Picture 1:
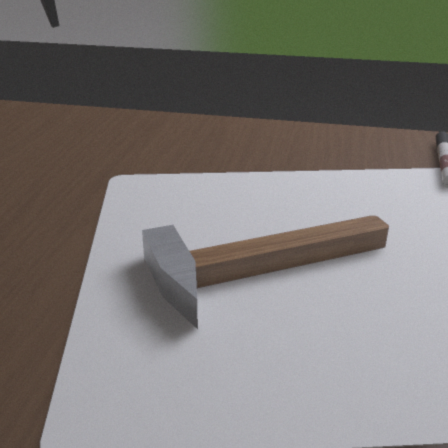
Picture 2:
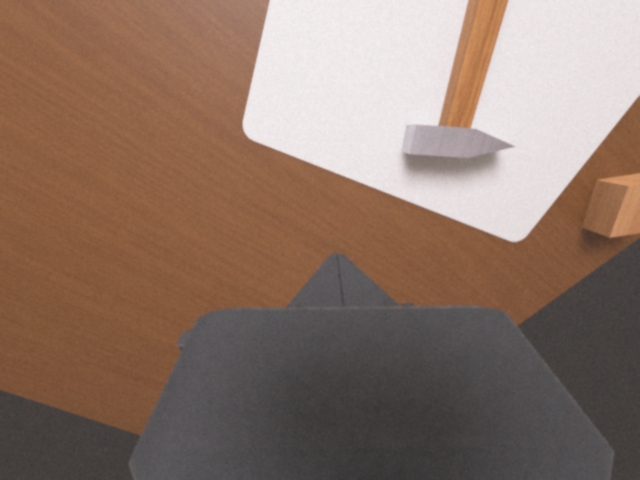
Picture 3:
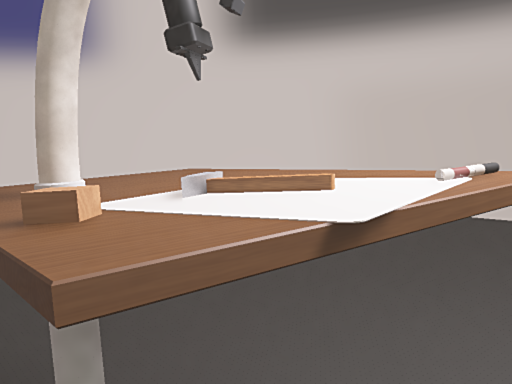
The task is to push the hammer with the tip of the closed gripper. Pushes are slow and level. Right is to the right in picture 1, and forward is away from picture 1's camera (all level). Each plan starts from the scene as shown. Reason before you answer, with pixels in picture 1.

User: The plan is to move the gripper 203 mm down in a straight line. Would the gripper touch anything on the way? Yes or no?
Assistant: Path of the gripper's tip: [55, 26] to [84, 237]
Height above the table: 185 mm to -18 mm
After 185 mm, a finger hits the table at [79, 221].
Answer: Yes

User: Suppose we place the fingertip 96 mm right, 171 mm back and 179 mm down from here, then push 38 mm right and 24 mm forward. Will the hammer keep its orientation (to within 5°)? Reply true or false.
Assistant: Center of mass: [185, 265]
Path: [163, 331] to [217, 310]
Looking along the push, its line passes 57 mm right of the center of mass.
Pushing on the right turns it counterclockwise.
Answer: false

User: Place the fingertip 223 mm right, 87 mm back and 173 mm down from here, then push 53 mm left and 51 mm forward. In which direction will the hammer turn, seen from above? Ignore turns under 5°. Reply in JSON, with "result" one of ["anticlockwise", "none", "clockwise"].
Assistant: Center of mass: [185, 265]
Path: [322, 260] to [256, 230]
Looking along the push, its line passes 87 mm right of the center of mass.
Pushing on the right turns it counterclockwise.
Answer: {"result": "anticlockwise"}
